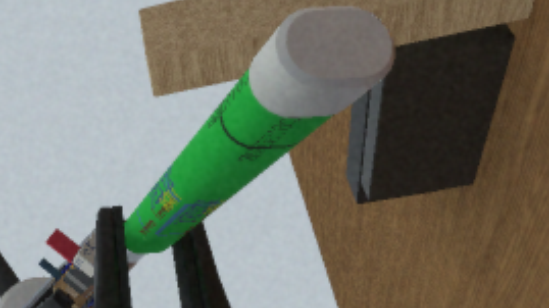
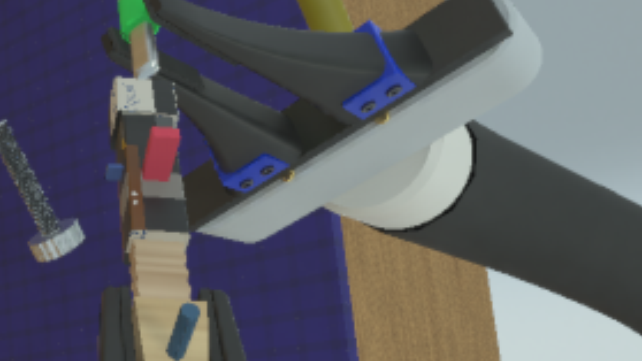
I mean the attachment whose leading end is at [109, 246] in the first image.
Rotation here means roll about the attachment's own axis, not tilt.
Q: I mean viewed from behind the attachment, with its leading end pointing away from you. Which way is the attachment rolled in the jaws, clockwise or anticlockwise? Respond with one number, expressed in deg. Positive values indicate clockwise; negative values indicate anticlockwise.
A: +3

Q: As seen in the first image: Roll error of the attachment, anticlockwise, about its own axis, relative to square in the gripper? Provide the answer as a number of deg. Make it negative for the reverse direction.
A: +3

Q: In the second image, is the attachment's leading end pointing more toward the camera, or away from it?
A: Away

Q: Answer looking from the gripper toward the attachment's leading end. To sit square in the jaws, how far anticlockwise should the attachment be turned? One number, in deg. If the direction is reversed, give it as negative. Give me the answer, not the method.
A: +3

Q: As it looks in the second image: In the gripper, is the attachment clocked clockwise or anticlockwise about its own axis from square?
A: Clockwise
